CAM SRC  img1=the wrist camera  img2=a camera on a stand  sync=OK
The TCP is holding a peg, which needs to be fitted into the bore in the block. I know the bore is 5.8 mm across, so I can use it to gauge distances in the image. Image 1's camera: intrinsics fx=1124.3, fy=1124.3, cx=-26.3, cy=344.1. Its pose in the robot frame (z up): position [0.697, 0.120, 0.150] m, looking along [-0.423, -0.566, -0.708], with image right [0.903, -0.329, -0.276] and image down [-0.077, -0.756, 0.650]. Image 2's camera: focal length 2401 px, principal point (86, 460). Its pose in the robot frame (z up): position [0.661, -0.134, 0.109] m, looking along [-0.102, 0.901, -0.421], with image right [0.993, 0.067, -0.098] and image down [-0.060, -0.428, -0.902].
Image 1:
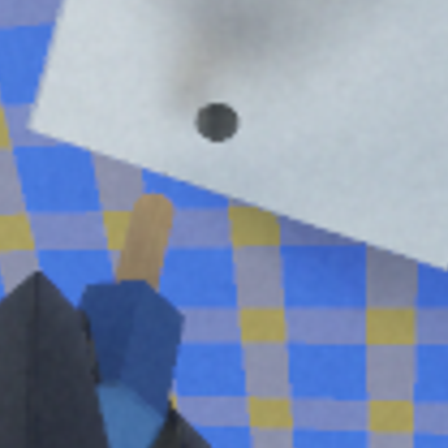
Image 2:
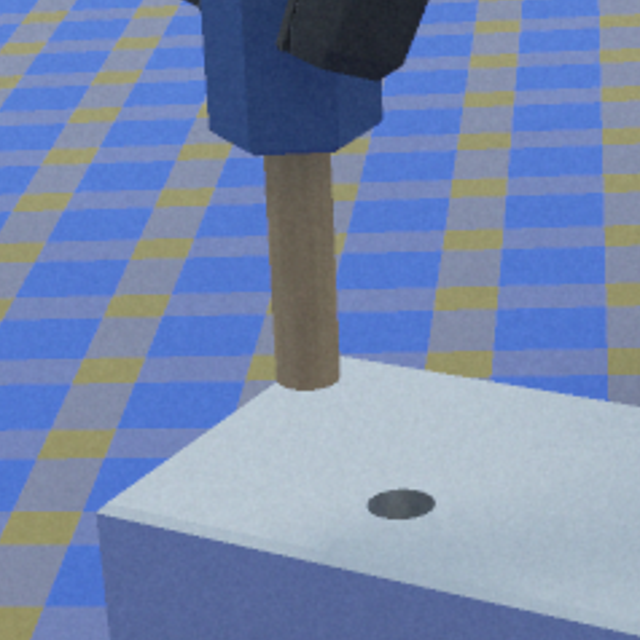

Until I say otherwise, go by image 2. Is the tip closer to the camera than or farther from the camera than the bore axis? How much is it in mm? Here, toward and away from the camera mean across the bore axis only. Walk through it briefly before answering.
Image 2: tip at (308, 377), bore at (400, 504)
Image 1: tip at (153, 209), bore at (217, 122)
Let g be the gap along the axis, d the offset away from image 2's camera, and s the offset to the right in image 2
s ≈ -7.0 mm
In image 2 it looks 10.6 mm out along the axis: 0.89 g + 0.45 d + 0.01 s = 10.6
In image 1 it looks 12.0 mm out along the axis: 0.51 g - 0.79 d - 0.33 s = 12.0
Solving: g = 13.7 mm, d = -3.4 mm
Answer: closer, 3.4 mm
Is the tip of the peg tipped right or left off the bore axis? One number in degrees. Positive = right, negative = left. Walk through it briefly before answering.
Tip at (308, 377)
20 mm back along its center line: (296, 143)
If it were straight, that would be at (293, 141)
The difference has a component of 3.4 px right
At about 13.0 px/mm, that's 3.4 / 13.0 = 0.3 mm
Its back end leans asin(0.3 / 20) = 1° that way, so its tip points left
Answer: -1
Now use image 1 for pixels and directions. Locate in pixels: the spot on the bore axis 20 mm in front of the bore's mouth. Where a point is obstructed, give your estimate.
(196, 209)
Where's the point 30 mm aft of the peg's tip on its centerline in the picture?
(113, 372)
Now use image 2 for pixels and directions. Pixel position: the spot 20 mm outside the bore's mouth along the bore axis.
(390, 283)
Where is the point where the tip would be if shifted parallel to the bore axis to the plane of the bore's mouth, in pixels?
(317, 526)
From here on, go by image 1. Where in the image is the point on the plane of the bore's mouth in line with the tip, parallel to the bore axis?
(170, 152)
